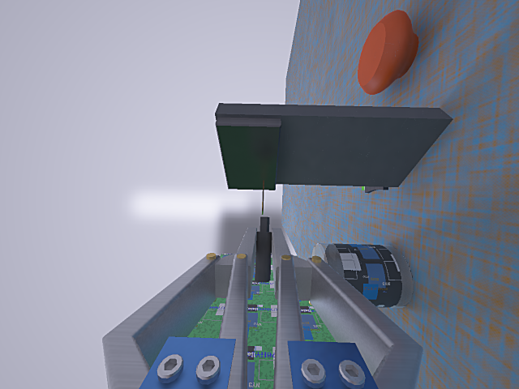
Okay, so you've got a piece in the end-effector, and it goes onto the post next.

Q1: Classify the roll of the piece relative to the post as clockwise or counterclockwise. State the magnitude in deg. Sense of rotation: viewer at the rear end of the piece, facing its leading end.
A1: Can't tell exactly from this view: somewhere between 7 deg counterclockwise and 42 deg counterclockwise. A closer look or another angle would help.
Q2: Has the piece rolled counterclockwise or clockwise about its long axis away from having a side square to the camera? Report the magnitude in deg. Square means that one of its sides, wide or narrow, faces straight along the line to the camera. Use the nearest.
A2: Can't tell exactly from this view: probably between 9 deg counterclockwise and 44 deg counterclockwise. A closer look or another angle would help.
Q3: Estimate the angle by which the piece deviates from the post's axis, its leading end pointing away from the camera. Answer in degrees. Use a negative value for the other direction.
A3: -33
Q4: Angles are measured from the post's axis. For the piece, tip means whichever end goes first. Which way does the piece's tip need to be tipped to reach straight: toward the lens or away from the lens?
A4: Away from the lens, by 33°.
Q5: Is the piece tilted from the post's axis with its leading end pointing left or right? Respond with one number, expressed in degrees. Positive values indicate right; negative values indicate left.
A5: 1
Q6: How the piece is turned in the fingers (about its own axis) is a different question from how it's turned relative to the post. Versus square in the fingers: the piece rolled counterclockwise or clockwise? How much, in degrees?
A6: Unclear from this view: probably between 17 deg clockwise and 18 deg counterclockwise. I'd look again from closer, or from another side.
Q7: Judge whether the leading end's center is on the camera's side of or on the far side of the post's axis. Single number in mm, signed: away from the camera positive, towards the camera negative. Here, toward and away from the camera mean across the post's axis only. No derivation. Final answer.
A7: -2
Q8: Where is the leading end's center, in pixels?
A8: x=265, y=216
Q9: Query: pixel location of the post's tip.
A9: x=262, y=213
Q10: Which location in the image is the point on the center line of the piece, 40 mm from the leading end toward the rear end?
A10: x=263, y=268
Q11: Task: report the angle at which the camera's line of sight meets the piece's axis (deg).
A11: 88 deg
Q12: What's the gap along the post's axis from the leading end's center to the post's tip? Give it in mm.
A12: 5 mm
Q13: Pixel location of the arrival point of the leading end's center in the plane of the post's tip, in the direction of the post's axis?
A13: x=265, y=211
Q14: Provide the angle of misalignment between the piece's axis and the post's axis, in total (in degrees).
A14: 33 deg
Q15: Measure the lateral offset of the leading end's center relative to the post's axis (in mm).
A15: 3 mm
